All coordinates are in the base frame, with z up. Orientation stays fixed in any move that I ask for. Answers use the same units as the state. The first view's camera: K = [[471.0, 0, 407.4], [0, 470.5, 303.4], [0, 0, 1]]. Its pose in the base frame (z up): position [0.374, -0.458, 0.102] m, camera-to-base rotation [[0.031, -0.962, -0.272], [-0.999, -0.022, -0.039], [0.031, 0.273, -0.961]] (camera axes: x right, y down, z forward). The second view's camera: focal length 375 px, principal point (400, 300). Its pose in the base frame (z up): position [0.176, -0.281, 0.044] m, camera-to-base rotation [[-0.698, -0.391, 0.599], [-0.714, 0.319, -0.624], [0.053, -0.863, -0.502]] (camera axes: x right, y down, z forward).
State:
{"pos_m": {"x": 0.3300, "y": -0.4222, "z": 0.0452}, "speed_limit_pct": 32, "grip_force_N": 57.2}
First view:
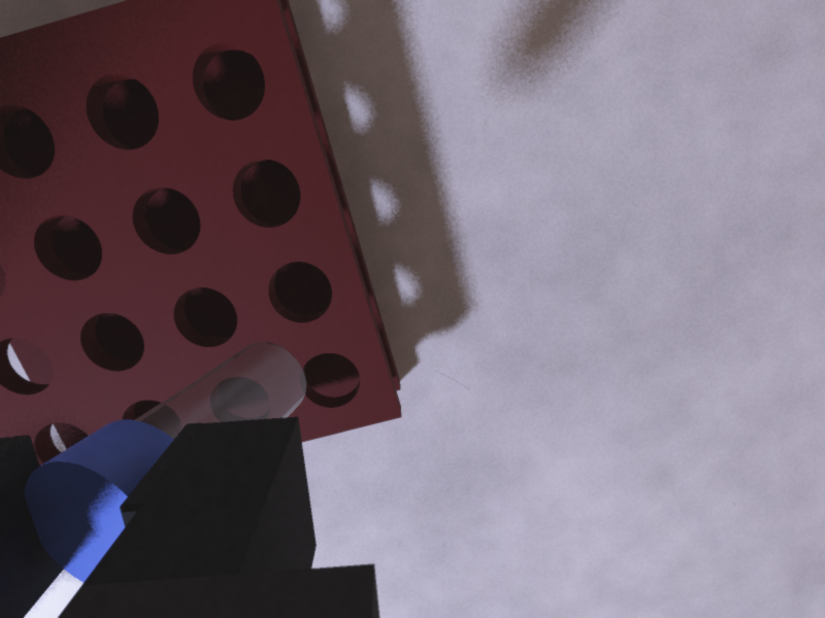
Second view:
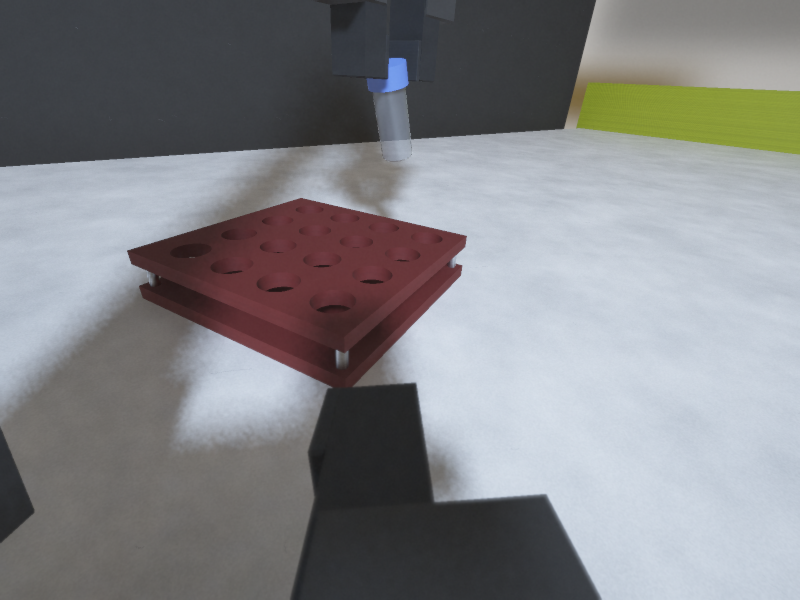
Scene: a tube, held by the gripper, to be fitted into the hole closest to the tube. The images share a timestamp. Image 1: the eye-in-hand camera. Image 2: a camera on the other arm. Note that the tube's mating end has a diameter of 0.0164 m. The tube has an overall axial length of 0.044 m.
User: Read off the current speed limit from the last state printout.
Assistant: 32%
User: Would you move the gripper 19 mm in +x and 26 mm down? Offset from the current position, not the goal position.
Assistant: {"x": 0.0190, "y": 0.0000, "z": -0.0260}
